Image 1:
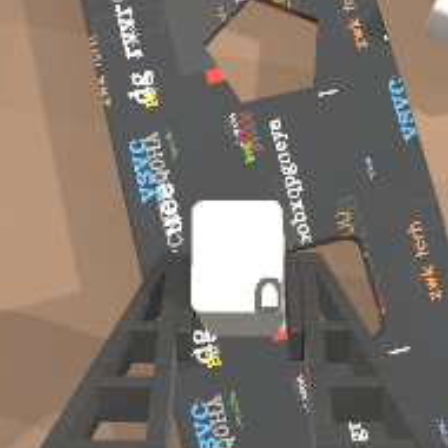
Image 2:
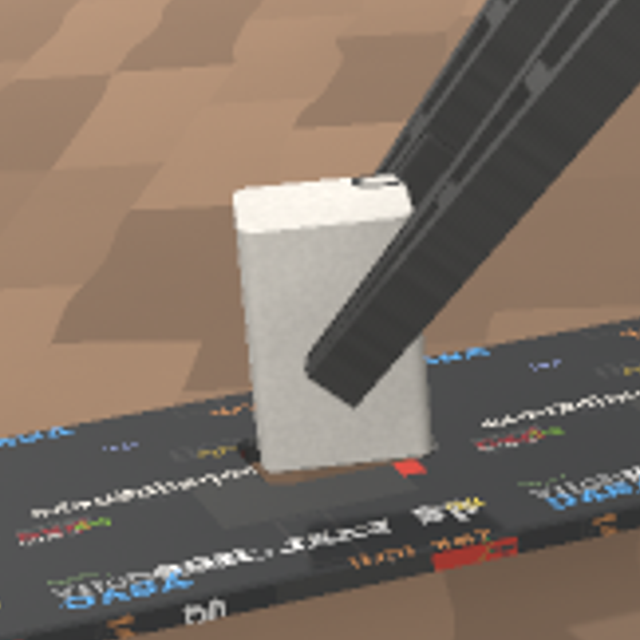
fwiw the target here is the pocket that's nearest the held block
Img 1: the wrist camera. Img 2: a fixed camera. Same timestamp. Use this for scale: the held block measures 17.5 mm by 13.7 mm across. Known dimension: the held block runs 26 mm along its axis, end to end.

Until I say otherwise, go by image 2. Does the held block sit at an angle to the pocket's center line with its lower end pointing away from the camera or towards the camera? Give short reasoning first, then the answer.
If it were straight, the held block would be seen about 70° from end-on
It's seen about 67° from end-on
Its tail end leans 70 - 67 = 3° towards the camera, so its lower end points away from the camera
=> away

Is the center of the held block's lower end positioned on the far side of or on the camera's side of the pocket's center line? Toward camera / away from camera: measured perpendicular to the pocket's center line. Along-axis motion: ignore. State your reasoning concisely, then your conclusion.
Lower end at (343, 439), pocket at (336, 447)
Gap along the axis ≈ 6.4 mm
Pushed straight in, it lands at (349, 497)
Its miss has a component of 51.0 px towards the camera
Scale that way ≈ 3.27 px/mm
Offset = 51.0 / 3.27 = 15.6 mm
=> camera's side

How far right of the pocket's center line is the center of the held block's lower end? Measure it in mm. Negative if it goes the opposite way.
+0.8

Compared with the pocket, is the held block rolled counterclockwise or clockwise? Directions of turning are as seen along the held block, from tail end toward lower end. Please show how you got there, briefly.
Across its lower end, its midline runs from (259, 448) to (427, 430)
Matched to the pocket, that would run from (263, 456) to (422, 422)
So it's rolled about 14° clockwise
=> clockwise

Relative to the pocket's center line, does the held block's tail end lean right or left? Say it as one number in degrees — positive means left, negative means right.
0

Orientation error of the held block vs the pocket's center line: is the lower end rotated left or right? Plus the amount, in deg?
0°
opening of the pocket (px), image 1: (331, 292)
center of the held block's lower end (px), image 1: (245, 286)
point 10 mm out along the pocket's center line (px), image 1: (336, 281)
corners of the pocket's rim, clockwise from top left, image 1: (278, 253), (358, 233), (384, 331), (304, 352)
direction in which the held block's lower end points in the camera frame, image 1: [0.06, 0.25, 0.97]
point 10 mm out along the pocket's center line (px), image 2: (328, 360)
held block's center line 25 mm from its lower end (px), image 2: (322, 210)
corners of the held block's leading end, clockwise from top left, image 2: (255, 423), (420, 405), (434, 456), (263, 475)
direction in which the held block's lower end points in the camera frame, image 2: [0.07, 0.93, 0.37]
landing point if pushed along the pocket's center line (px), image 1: (245, 293)
